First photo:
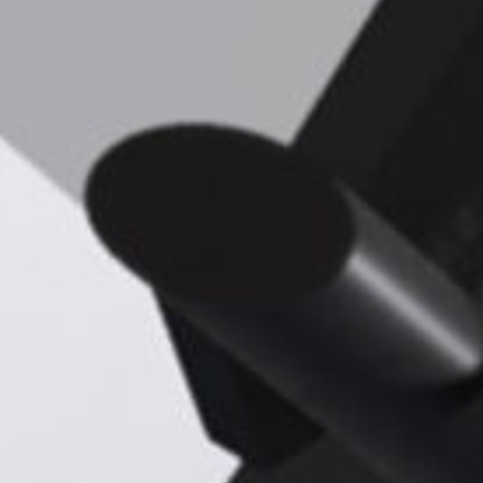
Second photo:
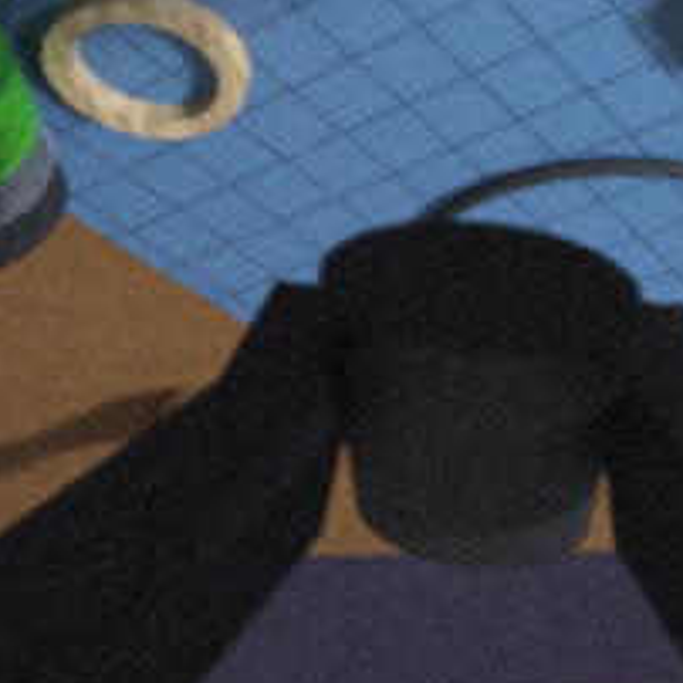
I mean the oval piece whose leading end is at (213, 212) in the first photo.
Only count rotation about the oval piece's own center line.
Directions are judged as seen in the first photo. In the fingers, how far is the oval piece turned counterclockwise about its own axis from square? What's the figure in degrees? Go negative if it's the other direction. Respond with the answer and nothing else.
3
